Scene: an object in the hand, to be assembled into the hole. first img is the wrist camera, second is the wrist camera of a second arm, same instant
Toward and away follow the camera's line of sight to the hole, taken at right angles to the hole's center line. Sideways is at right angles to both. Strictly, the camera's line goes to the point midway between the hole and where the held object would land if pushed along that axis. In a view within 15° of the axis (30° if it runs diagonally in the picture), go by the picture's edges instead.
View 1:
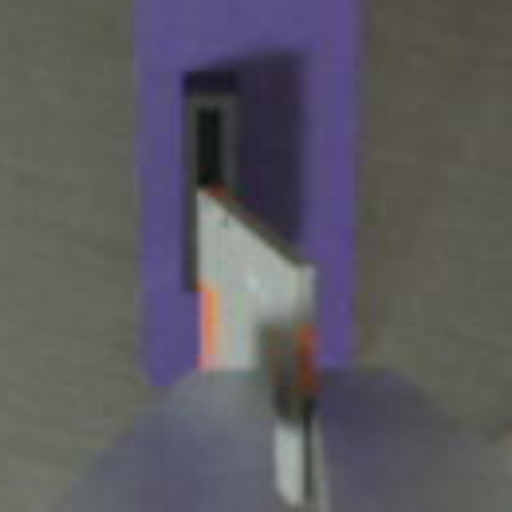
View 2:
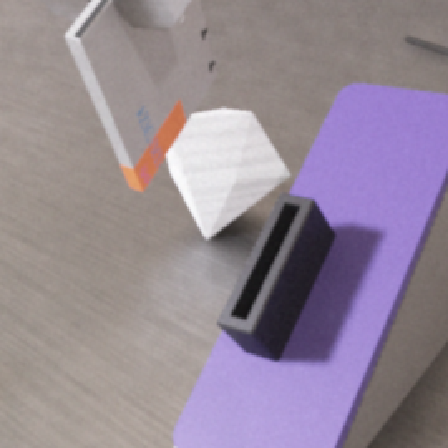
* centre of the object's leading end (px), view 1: (208, 289)
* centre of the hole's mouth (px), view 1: (209, 196)
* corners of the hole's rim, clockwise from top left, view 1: (196, 108), (223, 108), (223, 279), (197, 279)
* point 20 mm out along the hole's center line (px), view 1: (209, 245)
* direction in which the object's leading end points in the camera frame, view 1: [-0.27, -0.06, 0.96]
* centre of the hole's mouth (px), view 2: (266, 259)
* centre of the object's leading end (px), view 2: (176, 129)
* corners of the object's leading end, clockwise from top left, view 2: (205, 72), (217, 75), (143, 192), (130, 188)
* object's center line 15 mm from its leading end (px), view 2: (155, 63)
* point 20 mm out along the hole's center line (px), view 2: (222, 202)
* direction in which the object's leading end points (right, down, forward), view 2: [-0.01, 0.48, 0.88]
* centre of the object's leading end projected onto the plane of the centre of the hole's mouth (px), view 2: (269, 252)
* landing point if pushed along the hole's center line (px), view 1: (209, 186)

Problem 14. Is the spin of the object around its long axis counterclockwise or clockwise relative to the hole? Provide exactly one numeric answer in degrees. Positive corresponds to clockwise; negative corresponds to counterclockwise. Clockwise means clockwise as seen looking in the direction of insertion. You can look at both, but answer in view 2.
0

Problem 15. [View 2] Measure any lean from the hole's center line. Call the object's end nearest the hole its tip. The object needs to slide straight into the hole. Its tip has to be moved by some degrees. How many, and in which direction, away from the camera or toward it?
11 degrees, toward the camera.

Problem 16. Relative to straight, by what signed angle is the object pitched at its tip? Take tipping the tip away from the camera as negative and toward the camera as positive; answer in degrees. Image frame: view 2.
-11°

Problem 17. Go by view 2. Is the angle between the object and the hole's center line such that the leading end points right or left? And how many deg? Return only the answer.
12° left

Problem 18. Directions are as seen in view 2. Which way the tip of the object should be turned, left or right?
It should be turned to the right.
